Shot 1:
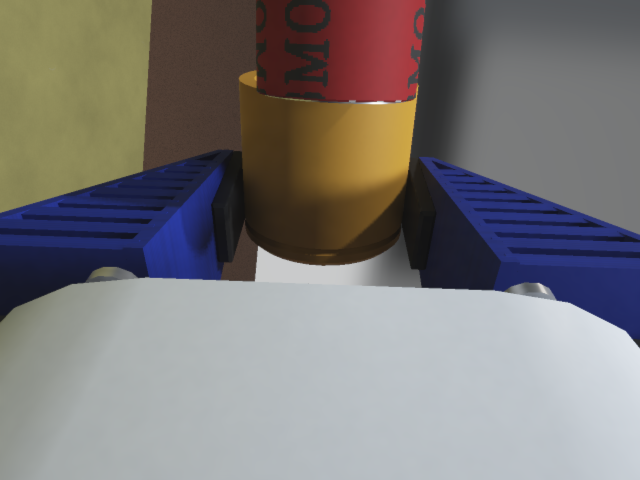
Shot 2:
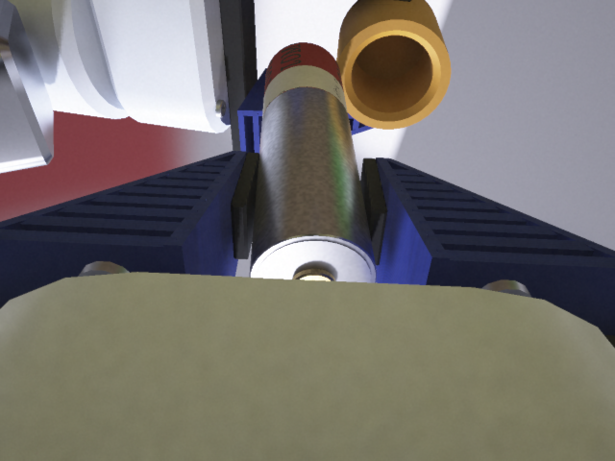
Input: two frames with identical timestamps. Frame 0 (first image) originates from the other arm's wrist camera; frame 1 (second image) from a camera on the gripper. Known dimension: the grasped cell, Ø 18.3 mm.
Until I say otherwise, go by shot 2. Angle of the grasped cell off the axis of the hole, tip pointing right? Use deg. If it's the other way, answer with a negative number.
-6.6

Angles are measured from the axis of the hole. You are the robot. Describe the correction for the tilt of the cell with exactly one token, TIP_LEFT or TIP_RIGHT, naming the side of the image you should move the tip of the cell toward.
TIP_RIGHT

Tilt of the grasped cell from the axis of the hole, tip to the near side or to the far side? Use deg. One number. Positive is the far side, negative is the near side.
-0.6

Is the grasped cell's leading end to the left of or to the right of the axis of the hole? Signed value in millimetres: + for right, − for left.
-21.6

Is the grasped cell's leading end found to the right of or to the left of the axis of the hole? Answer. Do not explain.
Left
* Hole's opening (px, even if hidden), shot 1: [328, 79]
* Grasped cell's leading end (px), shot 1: [335, 96]
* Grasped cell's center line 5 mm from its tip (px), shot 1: [338, 50]
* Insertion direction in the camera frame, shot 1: [-0.03, 0.89, 0.46]
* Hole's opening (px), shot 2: [391, 79]
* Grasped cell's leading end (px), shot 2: [303, 79]
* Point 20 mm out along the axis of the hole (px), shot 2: [396, 120]
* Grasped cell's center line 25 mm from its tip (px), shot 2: [305, 133]
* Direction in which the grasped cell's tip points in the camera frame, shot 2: [-0.03, -0.68, 0.73]
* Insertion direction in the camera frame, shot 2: [0.08, -0.68, 0.73]
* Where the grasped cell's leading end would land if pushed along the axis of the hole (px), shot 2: [303, 76]
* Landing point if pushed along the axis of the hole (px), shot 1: [335, 109]

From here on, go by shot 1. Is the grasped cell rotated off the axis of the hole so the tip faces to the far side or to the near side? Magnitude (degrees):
6.6° to the near side

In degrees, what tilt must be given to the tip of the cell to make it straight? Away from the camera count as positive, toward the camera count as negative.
+6.6°

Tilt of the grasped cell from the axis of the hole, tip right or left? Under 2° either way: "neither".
neither
